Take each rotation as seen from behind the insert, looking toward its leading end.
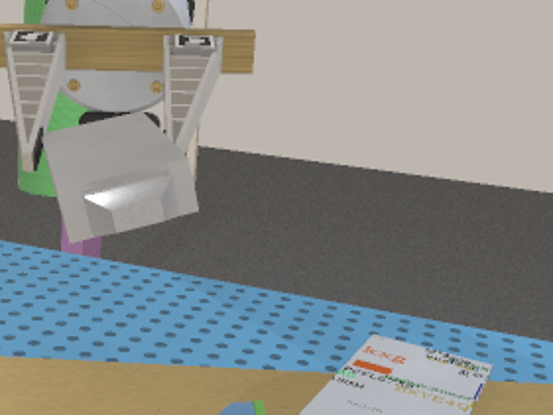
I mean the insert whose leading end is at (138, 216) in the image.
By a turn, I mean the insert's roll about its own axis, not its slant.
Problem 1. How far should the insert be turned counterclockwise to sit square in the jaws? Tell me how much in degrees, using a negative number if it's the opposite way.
12.6
